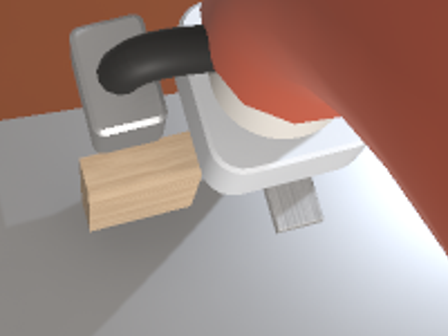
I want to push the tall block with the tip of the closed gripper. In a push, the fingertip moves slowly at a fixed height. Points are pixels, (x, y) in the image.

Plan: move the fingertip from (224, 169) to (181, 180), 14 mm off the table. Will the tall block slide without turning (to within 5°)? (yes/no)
yes
